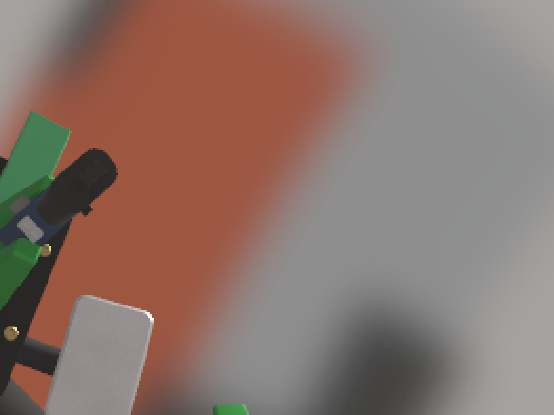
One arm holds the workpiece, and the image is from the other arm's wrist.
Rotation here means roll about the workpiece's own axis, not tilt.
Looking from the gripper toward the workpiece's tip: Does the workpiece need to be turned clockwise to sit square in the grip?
Yes
